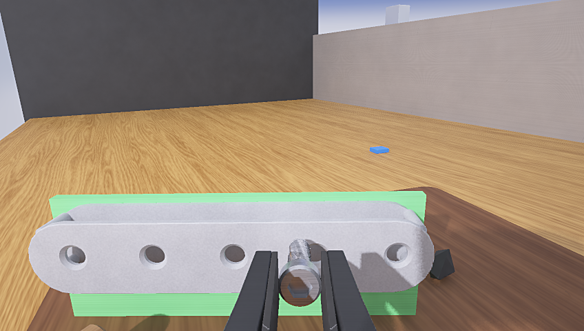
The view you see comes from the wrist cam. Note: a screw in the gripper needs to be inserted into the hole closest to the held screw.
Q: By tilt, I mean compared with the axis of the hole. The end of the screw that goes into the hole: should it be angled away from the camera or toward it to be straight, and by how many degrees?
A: Toward the camera, 9.1°
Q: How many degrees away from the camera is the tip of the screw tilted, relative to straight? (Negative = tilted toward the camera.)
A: 9.1°
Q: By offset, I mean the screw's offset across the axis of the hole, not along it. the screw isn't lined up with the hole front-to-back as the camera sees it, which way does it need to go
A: back, away from the camera
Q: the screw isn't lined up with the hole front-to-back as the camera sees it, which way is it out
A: forward, toward the camera
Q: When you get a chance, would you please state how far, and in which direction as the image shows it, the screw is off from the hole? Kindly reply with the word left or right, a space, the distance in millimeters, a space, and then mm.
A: left 6 mm
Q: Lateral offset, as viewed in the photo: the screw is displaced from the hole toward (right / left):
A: Left
